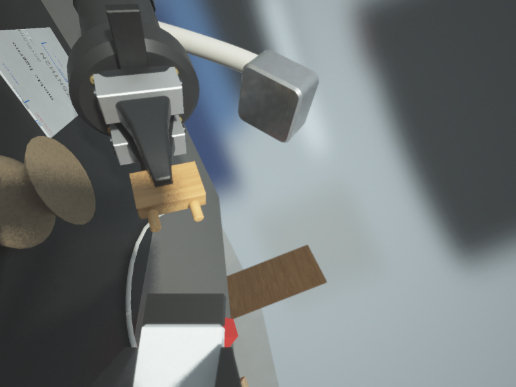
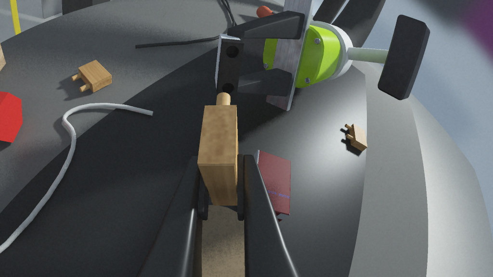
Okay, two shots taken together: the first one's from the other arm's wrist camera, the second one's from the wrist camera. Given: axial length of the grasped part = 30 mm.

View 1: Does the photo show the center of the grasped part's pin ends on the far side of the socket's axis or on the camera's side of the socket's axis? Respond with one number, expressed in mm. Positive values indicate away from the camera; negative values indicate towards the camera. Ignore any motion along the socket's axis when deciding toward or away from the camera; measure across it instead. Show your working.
View 1: leading end at [178, 224], socket at [188, 295]
View 2: leading end at [225, 114], socket at [230, 71]
Let g be the gap along the axis, d the offset away from view 1's camera, and s the offset to the right in view 1
s ≈ -6.9 mm
In view 1 it looks 29.5 mm out along the axis: 0.99 g - 0.14 d = 29.5
In view 2 it looks -6.9 mm across the axis (right is positive): -0.98 d + 0.19 s = -6.9
Solving: g = 30.6 mm, d = 5.7 mm
Answer: 5.7
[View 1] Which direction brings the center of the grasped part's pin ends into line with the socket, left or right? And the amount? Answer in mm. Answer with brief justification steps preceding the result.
Leading end at [178, 224], socket at [188, 295]
Gap along the axis ≈ 30.6 mm
Pushed straight in, it lands at [169, 296]
Its miss has a component of 18.0 px left
Scale that way ≈ 2.61 px/mm
Offset = 18.0 / 2.61 = 6.9 mm
Answer: 6.9 mm right
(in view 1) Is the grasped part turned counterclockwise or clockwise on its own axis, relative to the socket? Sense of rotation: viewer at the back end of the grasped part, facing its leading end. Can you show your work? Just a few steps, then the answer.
Across its leading end, its midline runs from [151, 231] to [204, 218]
Matched to the socket, that would run from [152, 233] to [203, 216]
So it's rolled about 10° counterclockwise
Answer: Counterclockwise
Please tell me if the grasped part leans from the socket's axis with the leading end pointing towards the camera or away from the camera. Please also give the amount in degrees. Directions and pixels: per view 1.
10° towards
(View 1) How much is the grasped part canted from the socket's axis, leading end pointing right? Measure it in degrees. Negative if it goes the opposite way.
19
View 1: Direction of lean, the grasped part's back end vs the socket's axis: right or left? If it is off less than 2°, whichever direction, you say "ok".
Left
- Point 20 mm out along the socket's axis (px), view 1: [192, 245]
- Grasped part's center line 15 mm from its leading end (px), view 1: [170, 197]
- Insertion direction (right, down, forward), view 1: [0.00, 0.90, -0.43]
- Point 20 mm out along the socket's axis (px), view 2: [234, 85]
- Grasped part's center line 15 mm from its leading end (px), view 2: [223, 148]
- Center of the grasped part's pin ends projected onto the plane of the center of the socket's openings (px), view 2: [220, 86]
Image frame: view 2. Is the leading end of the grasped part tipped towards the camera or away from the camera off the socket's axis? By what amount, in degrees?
18° towards
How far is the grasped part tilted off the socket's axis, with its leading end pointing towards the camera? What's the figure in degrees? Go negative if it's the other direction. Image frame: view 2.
18
